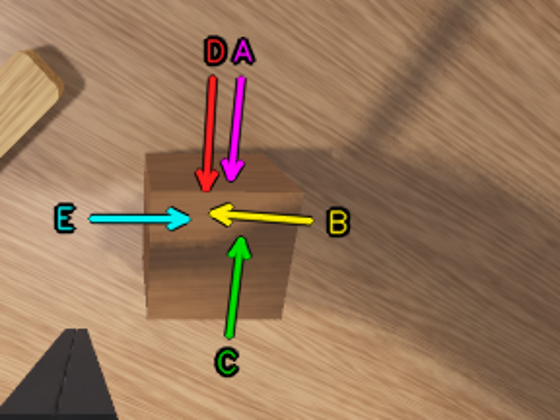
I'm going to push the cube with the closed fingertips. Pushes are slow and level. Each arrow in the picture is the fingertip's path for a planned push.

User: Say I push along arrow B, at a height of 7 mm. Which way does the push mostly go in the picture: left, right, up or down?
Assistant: left

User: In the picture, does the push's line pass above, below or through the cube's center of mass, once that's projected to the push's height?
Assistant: Through it

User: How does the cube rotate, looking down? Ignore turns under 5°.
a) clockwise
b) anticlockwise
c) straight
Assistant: c
